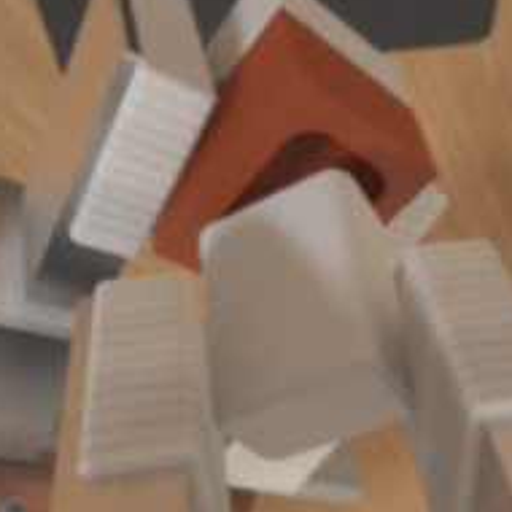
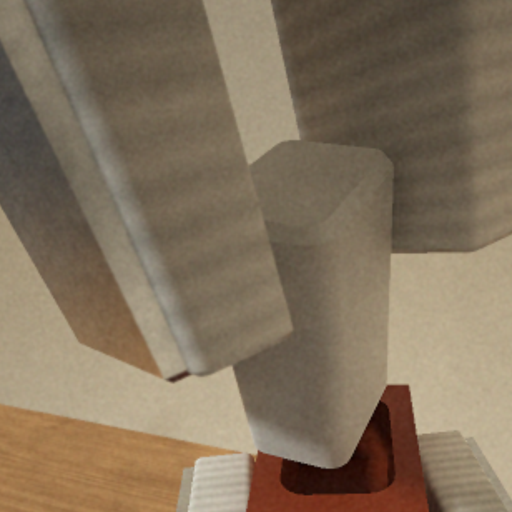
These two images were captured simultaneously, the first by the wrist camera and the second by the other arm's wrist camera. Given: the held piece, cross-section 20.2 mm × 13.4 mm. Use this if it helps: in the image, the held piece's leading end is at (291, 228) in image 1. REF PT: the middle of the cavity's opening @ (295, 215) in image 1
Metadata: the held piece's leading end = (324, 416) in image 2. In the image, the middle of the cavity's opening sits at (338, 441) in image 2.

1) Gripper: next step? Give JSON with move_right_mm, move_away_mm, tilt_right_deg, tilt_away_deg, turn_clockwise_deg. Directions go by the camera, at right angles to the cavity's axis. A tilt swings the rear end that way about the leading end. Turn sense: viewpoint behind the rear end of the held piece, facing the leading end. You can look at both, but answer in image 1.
{"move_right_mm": 0.8, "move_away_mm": 1.7, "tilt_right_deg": 5, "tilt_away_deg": -4, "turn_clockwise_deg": -21}

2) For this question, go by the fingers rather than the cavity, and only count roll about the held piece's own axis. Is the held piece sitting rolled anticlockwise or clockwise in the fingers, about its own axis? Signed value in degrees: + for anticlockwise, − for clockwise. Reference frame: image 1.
27

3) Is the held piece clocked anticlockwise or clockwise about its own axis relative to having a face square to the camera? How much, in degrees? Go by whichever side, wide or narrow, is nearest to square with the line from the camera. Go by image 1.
25° anticlockwise
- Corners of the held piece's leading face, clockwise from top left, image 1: (202, 229), (336, 165), (377, 226), (253, 280)
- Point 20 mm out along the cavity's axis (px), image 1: (324, 335)
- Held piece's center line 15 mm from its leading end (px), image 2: (312, 310)
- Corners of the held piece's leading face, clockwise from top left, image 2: (311, 370), (382, 385), (338, 471), (258, 450)
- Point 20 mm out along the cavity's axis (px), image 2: (328, 295)
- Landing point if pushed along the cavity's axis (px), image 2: (326, 439)
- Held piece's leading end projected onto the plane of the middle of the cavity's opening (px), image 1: (286, 206)

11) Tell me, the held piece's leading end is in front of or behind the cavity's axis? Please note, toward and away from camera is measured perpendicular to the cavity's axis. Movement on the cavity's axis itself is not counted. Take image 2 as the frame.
Behind

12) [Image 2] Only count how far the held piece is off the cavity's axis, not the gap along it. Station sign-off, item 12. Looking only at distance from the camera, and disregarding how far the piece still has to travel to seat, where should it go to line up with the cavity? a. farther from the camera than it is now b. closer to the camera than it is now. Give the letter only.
b
